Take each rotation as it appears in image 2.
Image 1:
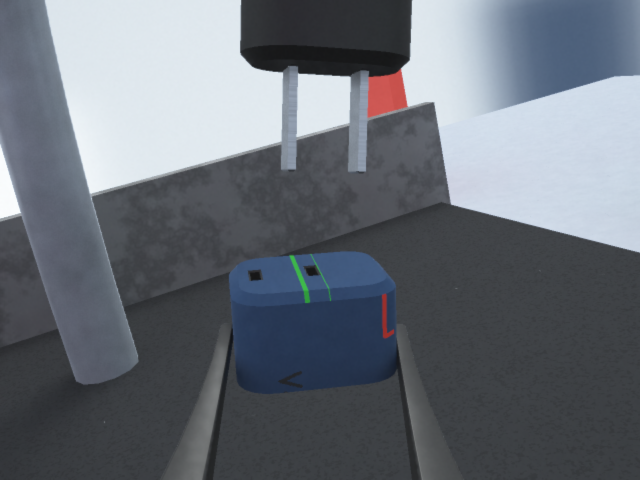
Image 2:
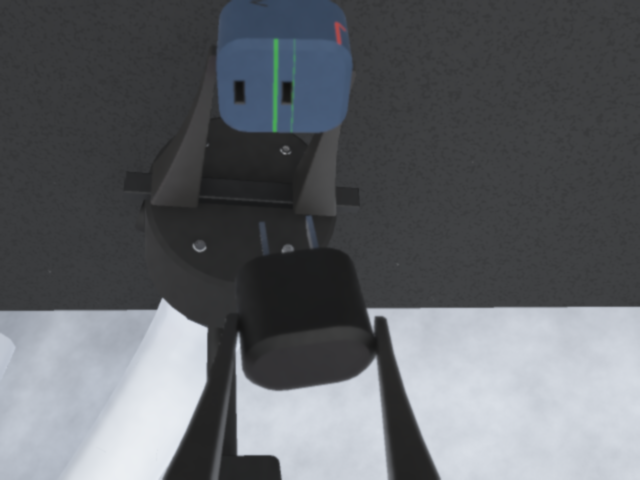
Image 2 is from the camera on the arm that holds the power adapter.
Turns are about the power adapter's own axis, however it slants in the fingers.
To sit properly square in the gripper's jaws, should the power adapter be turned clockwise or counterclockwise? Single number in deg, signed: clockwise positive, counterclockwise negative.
4
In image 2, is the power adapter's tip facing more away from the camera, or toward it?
away
